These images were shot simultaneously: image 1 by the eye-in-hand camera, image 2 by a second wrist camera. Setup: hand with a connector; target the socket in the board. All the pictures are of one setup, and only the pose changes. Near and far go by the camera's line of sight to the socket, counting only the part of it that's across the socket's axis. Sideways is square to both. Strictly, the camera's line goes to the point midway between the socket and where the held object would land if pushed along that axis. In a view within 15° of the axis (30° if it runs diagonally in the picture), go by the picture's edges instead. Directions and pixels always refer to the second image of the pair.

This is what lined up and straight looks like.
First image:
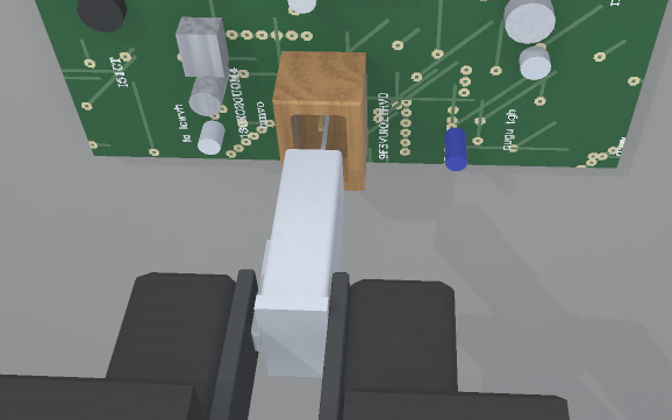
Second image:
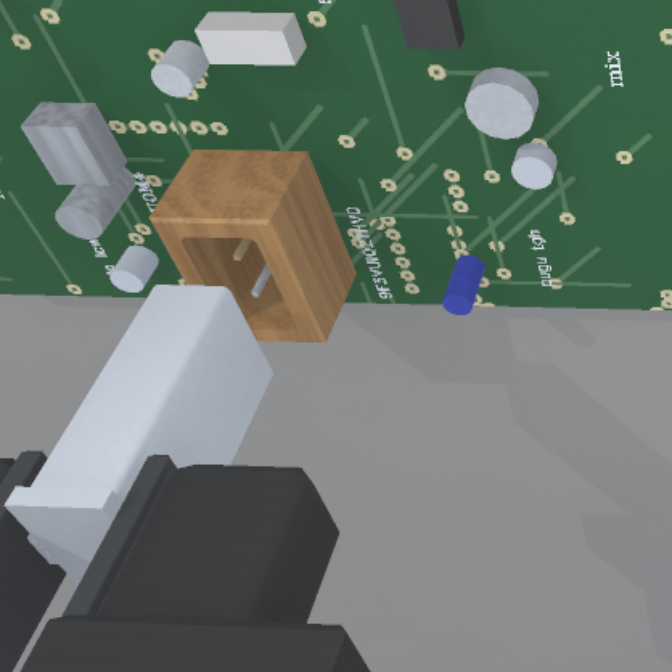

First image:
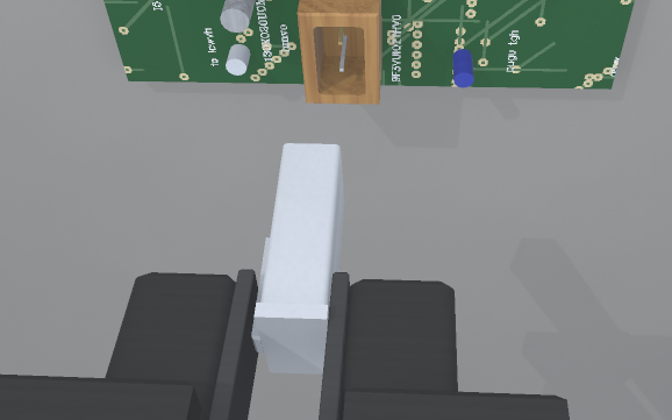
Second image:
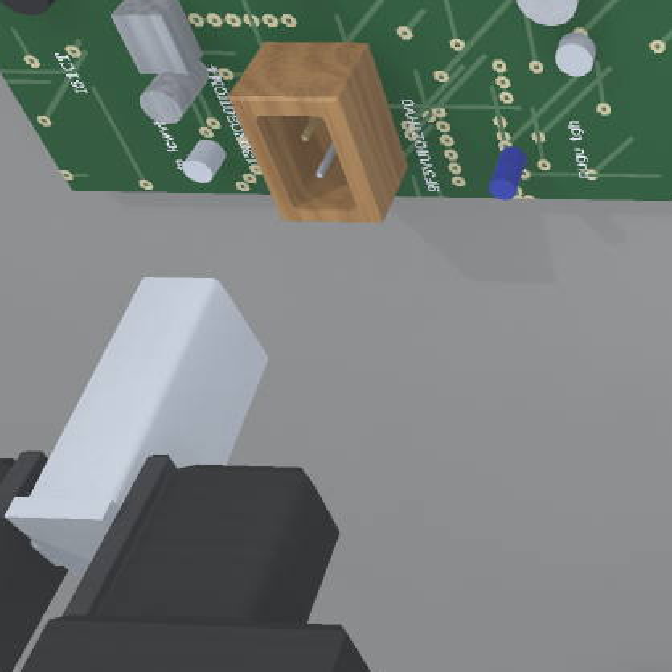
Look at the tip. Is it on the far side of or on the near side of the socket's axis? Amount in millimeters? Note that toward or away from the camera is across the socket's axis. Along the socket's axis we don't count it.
far side, 1 mm

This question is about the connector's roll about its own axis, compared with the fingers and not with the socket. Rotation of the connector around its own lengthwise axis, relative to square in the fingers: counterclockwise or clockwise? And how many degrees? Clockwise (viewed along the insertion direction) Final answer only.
0 deg

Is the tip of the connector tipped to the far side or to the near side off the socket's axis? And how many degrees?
near side, 5 deg

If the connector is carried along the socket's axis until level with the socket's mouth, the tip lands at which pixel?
[294, 166]

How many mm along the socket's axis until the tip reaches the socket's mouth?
27 mm

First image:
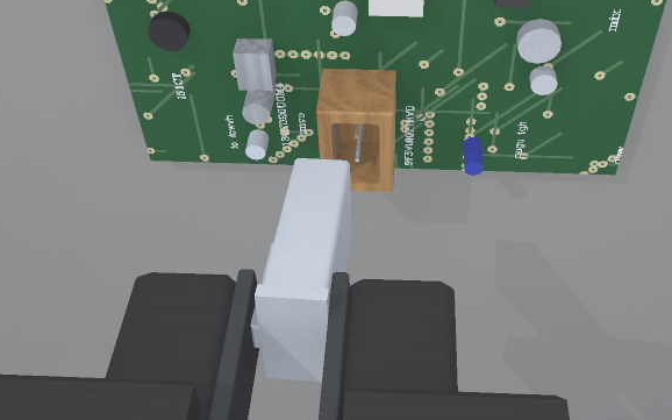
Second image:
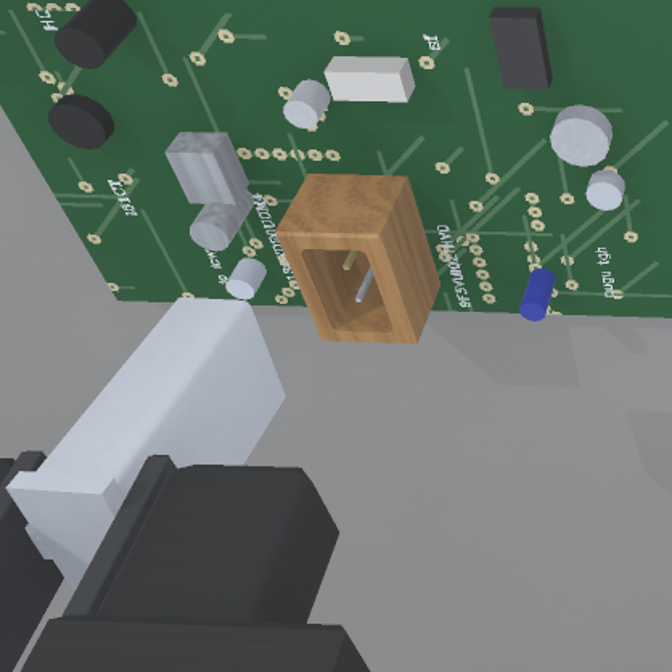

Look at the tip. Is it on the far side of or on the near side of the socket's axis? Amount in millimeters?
near side, 7 mm

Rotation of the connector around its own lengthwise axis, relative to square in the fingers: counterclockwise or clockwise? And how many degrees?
0 deg

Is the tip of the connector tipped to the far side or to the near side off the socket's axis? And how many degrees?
far side, 4 deg

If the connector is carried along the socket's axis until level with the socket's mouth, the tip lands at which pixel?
[299, 231]

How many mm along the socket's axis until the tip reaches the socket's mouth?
21 mm

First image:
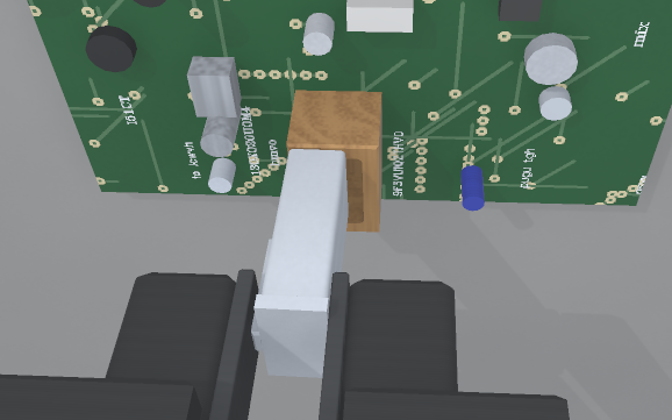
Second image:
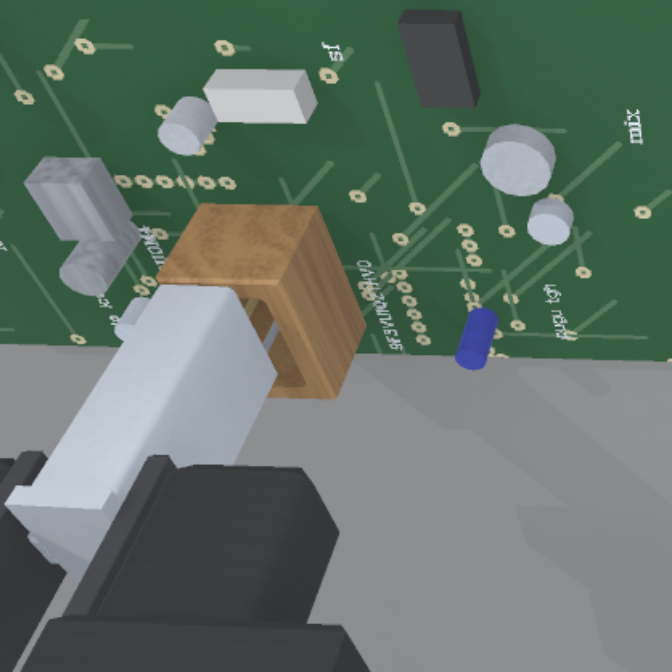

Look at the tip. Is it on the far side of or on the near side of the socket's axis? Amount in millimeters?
near side, 1 mm

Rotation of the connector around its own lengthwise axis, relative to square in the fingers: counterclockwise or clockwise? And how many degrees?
0 deg

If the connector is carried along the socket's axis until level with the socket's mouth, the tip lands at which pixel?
[222, 329]

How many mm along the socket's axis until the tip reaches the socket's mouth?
0 mm
